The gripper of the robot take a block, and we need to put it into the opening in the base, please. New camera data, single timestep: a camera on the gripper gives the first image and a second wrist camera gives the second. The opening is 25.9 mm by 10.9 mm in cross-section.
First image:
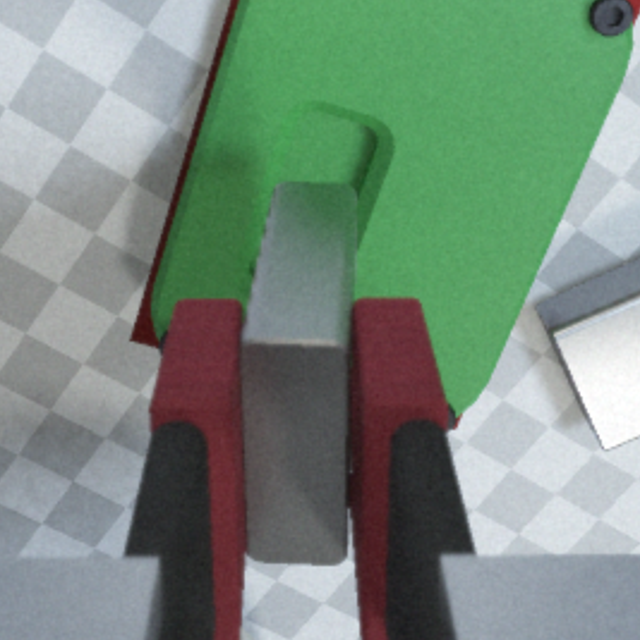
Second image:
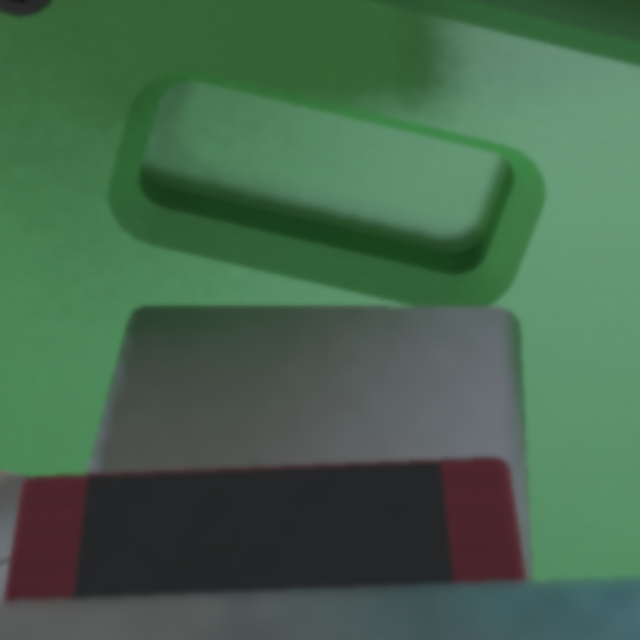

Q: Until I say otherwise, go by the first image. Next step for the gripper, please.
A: Tilt the block's rear end 4° right and 3° to the near side, pivoting on its leading end. Roll it 18° clockwise, as seen from its rear end. Then push it straight in.

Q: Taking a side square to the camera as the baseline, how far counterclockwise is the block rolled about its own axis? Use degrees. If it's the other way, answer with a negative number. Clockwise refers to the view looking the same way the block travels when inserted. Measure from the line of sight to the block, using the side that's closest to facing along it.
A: 6
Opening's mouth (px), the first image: (312, 212)
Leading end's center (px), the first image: (314, 277)
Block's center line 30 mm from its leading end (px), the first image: (295, 453)
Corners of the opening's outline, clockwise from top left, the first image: (302, 110), (384, 135), (321, 307), (244, 285)
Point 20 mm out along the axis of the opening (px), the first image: (314, 282)
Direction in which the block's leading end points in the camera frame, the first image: [0.08, -0.40, 0.92]
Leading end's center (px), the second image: (324, 366)
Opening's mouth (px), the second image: (326, 196)
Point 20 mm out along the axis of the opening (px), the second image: (326, 381)
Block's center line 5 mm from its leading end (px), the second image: (319, 415)
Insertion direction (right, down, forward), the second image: [0.02, -0.45, 0.89]
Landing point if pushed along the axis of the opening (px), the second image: (324, 197)
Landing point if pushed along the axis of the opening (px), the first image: (312, 213)
